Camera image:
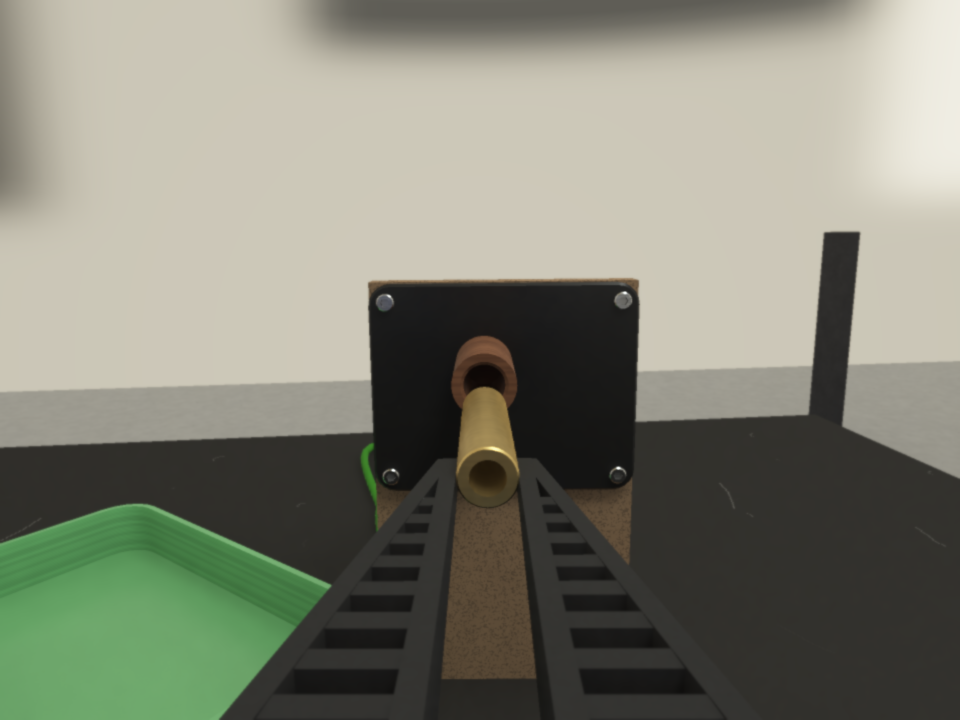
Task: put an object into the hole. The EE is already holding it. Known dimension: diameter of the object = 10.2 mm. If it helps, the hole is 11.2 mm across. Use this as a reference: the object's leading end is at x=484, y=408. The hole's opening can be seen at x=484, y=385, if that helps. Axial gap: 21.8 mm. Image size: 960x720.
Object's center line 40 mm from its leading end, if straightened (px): x=485, y=470
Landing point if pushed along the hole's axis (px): x=484, y=386
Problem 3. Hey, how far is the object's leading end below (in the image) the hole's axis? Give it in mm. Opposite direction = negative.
+0.3
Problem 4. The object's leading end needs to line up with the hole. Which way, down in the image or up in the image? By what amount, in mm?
Up, 0.3 mm
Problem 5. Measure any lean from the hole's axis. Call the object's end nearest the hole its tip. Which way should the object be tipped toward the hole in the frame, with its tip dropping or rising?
rising
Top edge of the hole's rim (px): x=484, y=365
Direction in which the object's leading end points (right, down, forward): [0.00, -0.14, 0.99]
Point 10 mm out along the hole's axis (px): x=484, y=395
